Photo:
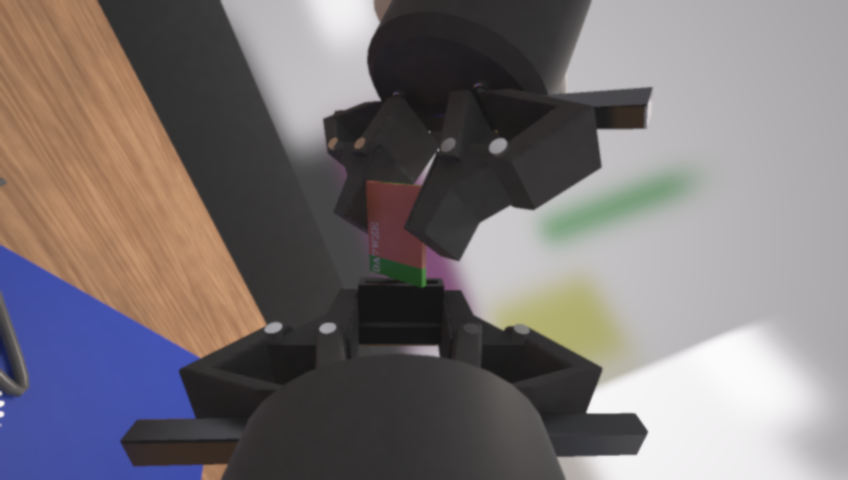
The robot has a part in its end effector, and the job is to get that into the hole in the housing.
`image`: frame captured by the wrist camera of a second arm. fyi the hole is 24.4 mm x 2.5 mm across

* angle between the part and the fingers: 35°
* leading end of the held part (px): [396, 278]
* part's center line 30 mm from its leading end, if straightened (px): [397, 189]
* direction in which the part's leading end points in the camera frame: [0.00, 0.97, 0.26]
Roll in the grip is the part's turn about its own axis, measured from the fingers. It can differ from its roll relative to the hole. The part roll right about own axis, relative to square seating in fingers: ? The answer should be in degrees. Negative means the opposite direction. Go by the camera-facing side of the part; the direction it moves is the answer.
0
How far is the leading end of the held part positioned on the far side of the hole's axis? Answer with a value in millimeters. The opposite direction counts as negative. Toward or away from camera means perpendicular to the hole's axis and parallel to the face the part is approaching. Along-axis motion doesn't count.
-1.1
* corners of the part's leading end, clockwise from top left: [369, 271], [374, 269], [425, 286], [421, 288]
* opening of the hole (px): [401, 281]
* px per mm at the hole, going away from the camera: 1.1
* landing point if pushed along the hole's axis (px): [396, 282]
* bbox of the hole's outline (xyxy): [365, 279, 437, 283]
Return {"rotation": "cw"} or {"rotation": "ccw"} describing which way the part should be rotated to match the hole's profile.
{"rotation": "ccw"}
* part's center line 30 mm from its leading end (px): [394, 189]
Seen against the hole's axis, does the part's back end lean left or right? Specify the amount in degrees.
left, 2°
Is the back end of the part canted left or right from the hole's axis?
left
